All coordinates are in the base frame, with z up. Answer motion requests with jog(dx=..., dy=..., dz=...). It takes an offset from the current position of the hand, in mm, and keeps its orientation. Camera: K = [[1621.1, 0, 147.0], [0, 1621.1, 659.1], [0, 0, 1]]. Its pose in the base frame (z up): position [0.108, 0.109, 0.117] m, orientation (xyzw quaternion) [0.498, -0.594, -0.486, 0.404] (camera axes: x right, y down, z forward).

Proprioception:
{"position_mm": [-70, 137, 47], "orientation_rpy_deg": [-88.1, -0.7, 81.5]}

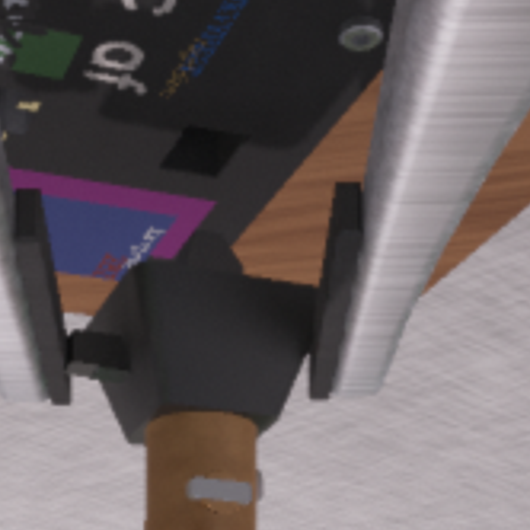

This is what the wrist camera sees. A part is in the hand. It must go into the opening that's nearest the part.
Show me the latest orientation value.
[-88.1, -0.7, 81.5]
